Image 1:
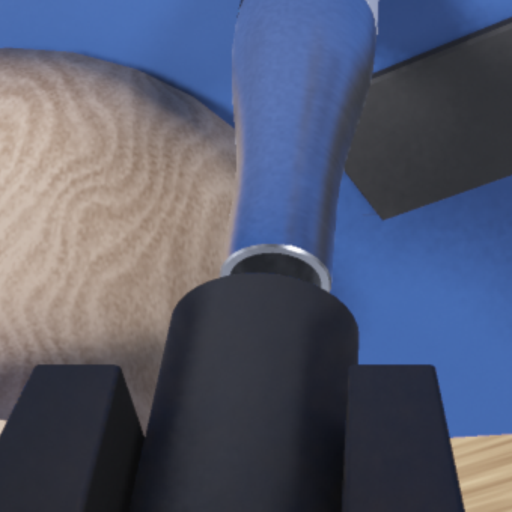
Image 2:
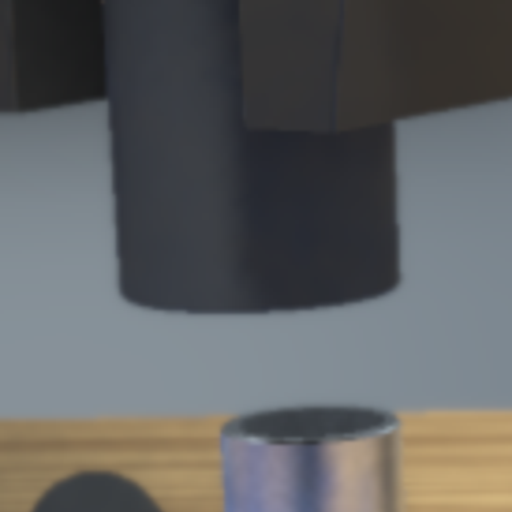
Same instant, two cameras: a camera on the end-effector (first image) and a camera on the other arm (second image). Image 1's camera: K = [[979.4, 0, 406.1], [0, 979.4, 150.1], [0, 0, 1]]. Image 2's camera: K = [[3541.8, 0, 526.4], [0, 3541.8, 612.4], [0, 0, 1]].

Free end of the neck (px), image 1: (275,282)
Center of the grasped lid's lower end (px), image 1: (265,331)
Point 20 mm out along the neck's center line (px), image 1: (253,454)
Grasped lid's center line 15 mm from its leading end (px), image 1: (247,474)
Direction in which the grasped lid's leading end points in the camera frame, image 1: [0.00, -0.68, 0.73]
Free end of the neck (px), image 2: (311,422)
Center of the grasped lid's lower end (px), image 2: (260,290)
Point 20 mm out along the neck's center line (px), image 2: (297,116)
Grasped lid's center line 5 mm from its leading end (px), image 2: (256,213)
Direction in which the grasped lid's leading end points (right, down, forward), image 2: [0.03, 0.97, 0.25]
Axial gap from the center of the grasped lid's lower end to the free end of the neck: 9.3 mm
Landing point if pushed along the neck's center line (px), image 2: (267,433)
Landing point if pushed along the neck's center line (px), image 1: (275,257)
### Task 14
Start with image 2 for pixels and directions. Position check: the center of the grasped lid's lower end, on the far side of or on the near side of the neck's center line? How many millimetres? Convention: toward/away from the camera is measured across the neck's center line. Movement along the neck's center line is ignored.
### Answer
Near side, 3.0 mm
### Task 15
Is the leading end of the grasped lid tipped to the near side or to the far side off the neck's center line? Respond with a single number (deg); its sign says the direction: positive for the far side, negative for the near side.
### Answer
0
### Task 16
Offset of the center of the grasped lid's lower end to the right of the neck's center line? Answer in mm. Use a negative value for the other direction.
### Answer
-2.9
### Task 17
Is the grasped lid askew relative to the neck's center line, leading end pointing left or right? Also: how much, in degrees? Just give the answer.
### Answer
0 degrees
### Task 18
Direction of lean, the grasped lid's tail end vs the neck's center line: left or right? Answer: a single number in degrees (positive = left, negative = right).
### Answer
0
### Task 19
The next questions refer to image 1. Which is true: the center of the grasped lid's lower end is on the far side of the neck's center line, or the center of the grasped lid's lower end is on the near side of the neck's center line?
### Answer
Near side
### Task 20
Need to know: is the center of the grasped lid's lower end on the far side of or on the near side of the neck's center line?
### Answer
Near side
